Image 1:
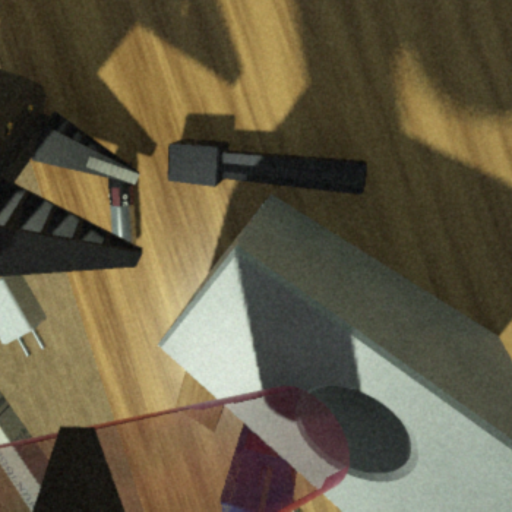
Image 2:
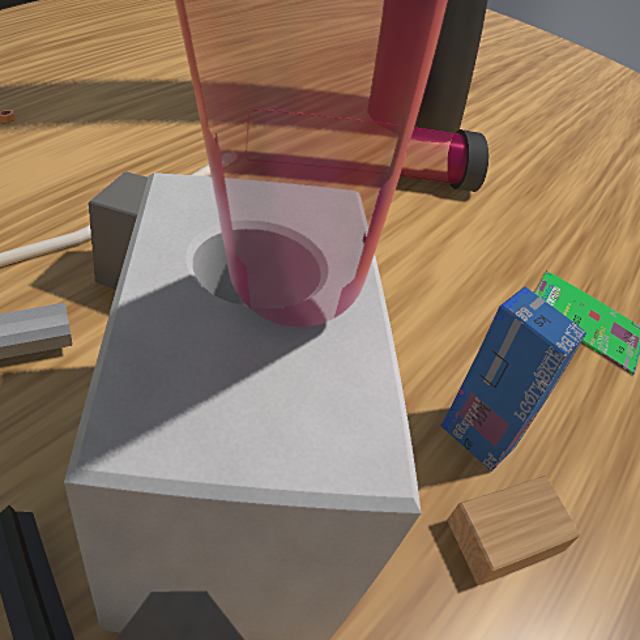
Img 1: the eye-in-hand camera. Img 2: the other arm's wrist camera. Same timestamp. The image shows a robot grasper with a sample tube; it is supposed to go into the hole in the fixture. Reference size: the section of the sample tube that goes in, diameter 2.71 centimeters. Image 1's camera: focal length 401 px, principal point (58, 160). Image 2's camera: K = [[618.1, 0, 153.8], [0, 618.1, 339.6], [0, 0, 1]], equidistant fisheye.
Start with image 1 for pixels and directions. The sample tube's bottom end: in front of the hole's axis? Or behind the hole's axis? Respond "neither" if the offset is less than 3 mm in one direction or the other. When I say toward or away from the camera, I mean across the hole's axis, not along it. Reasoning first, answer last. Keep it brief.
Image 1: leading end at (300, 434), hole at (352, 432)
Image 2: leading end at (297, 262), hole at (257, 260)
Let g be the gap along the axis, d the offset away from image 1's camera, and s the offset to the right in image 1
s ≈ -13.0 mm
In image 1 it looks 5.1 mm out along the axis: 0.63 g + 0.78 d + 0.05 s = 5.1
In image 2 it looks 7.8 mm across the axis (right is positive): 0.82 d - 0.57 s = 7.8
Solving: g = 8.5 mm, d = 0.5 mm
Final answer: neither
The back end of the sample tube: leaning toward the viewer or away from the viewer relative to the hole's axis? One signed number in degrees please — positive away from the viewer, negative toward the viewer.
-21
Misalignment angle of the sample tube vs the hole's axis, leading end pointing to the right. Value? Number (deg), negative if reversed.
20
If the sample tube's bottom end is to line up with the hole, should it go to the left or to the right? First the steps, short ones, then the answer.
Leading end at (300, 434), hole at (352, 432)
Gap along the axis ≈ 8.7 mm
Pushed straight in, it lands at (303, 415)
Its miss has a component of 51.9 px to the left
Scale that way ≈ 3.98 px/mm
Offset = 51.9 / 3.98 = 13.0 mm
Final answer: right
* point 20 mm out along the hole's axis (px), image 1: (352, 485)
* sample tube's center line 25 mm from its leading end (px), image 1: (257, 450)
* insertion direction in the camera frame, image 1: [0.58, -0.17, 0.79]
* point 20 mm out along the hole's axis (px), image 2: (267, 179)
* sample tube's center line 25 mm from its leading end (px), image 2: (302, 196)
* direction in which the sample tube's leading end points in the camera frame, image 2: [0.18, 0.30, 0.94]
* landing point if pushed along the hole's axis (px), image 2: (291, 296)
